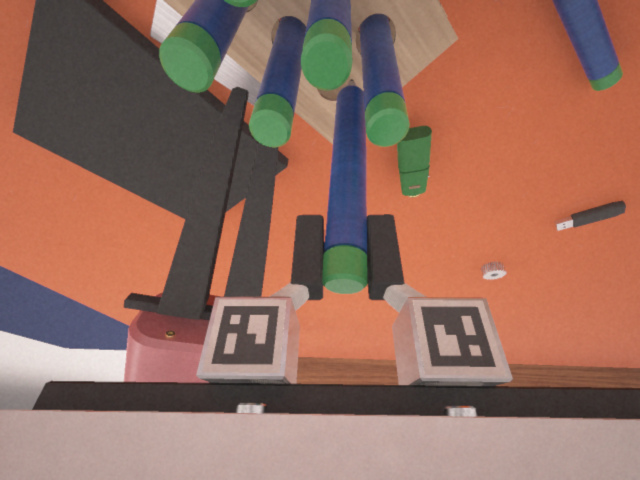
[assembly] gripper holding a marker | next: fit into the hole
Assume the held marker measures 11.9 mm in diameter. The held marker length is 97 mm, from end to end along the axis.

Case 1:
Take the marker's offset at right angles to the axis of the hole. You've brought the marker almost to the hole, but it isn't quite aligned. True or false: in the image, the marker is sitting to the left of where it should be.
False

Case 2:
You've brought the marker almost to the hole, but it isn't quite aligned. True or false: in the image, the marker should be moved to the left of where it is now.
True

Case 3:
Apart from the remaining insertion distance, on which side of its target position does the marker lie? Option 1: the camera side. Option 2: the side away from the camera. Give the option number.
1

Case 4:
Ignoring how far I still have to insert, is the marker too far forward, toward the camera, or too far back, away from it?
It's too far forward.

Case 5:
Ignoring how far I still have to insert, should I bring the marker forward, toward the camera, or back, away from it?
I should bring it back.

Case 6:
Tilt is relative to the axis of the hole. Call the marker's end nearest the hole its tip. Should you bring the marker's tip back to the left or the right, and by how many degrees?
The left, 2°
